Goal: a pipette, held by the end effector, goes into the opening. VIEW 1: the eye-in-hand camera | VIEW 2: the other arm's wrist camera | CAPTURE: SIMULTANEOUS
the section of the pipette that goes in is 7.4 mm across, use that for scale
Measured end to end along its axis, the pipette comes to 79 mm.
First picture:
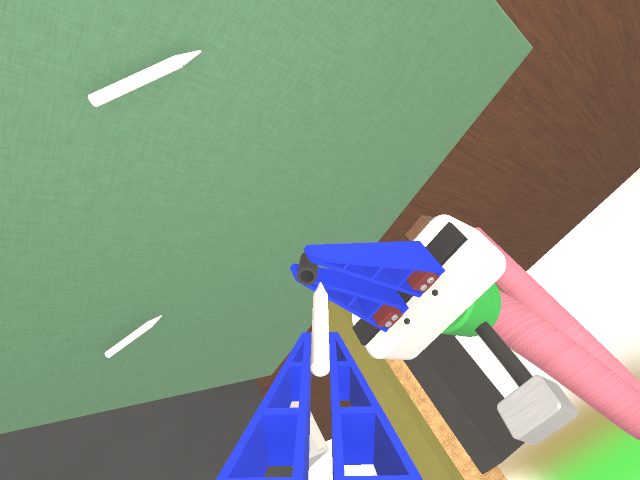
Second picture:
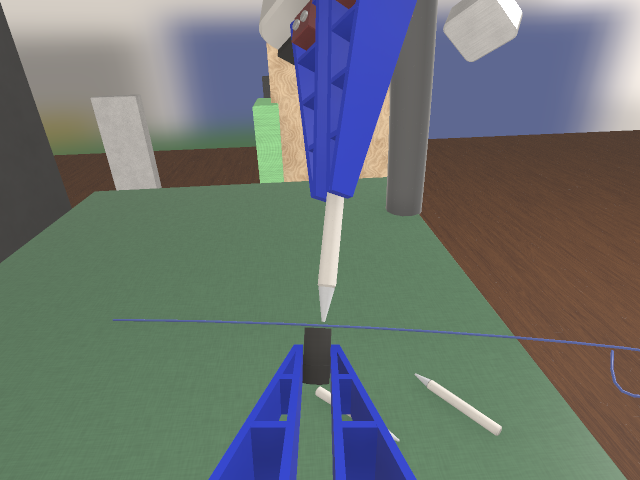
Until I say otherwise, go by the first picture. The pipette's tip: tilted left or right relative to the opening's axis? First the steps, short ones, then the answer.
Tip at [320, 283]
50 mm back along its center line: [320, 330]
If it were straight, that would be at [316, 334]
The difference has a component of 3.0 px right
At about 2.04 px/mm, that's 3.0 / 2.04 = 1.5 mm
Its tail end leans asin(1.5 / 50) = 2° that way, so its tip points left
Final answer: Left
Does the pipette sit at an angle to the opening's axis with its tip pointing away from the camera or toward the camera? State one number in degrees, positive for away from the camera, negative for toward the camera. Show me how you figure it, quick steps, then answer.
If it were straight, the pipette would be seen about 30° from end-on
It's seen about 27° from end-on
Its tail end leans 30 - 27 = 3° toward the camera, so its tip points away from the camera
Final answer: 3
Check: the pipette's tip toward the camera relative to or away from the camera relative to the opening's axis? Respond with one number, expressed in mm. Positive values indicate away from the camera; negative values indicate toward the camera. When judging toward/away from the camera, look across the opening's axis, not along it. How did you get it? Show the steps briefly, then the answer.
The first picture: tip at [320, 283], opening at [306, 276]
The second picture: tip at [323, 321], opening at [318, 327]
Let g be the gap along the axis, d the offset away from the first picture's camera, and s the offset to the right in the first picture
s ≈ 8.8 mm
In the first picture it looks 2.9 mm out along the axis: 0.49 g + 0.87 d - 0.03 s = 2.9
In the second picture it looks 2.8 mm out along the axis: 1.0 g = 2.8
Solving: g = 2.8 mm, d = 2.1 mm
Final answer: 2.1
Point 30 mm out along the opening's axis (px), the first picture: [303, 303]
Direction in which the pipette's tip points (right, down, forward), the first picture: [0.00, -0.36, 0.93]
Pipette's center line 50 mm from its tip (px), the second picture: [333, 213]
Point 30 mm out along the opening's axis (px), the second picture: [320, 263]
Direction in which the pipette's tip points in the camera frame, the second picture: [-0.10, 0.97, -0.22]
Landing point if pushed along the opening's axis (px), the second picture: [323, 328]
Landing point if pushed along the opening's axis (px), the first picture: [320, 280]
